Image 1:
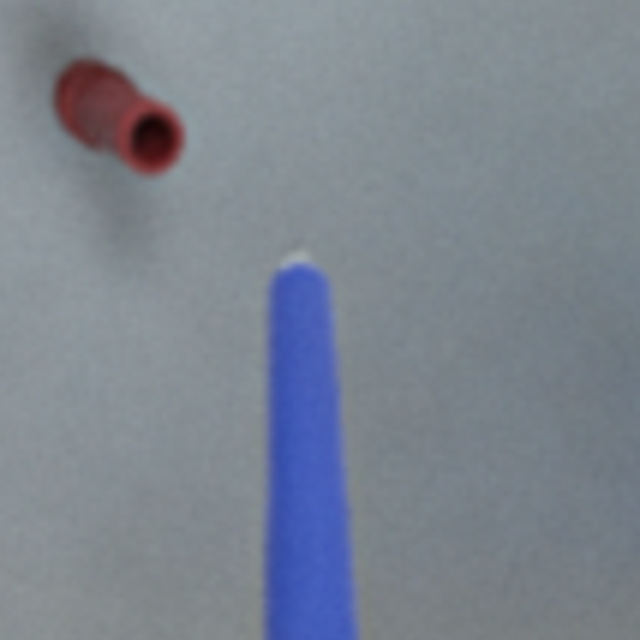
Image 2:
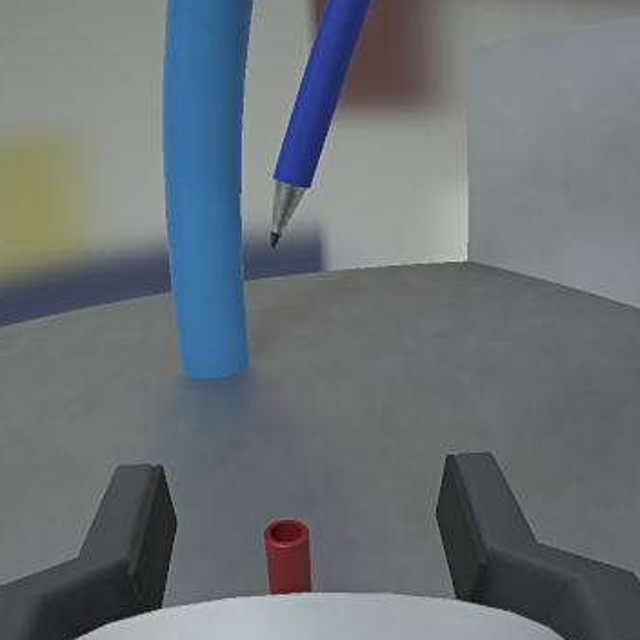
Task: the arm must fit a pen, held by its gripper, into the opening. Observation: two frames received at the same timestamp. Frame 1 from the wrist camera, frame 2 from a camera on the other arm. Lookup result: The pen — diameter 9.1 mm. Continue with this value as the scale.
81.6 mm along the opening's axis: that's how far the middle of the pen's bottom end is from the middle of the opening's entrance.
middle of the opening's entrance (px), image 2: [286, 532]
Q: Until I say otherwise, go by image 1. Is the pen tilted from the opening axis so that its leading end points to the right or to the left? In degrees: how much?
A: 19° right
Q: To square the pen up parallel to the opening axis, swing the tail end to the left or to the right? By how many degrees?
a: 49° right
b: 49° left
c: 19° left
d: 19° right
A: d
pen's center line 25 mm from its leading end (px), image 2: [301, 149]
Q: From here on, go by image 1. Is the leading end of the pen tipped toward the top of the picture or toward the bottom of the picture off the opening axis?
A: up
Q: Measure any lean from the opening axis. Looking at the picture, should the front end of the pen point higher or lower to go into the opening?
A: lower
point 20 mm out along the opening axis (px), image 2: [282, 474]
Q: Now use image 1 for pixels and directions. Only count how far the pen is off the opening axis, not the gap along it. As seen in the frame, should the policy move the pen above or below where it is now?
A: Above
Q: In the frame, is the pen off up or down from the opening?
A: down
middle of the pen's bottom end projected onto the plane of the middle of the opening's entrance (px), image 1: [153, 151]
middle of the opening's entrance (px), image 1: [152, 139]
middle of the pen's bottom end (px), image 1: [297, 246]
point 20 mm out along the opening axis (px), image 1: [181, 157]
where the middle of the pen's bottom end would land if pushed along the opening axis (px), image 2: [291, 528]
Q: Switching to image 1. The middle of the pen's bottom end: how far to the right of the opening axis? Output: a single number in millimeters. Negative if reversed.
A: 0
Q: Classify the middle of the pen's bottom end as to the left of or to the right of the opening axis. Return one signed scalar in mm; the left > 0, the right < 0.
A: 0
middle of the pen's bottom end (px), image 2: [272, 247]
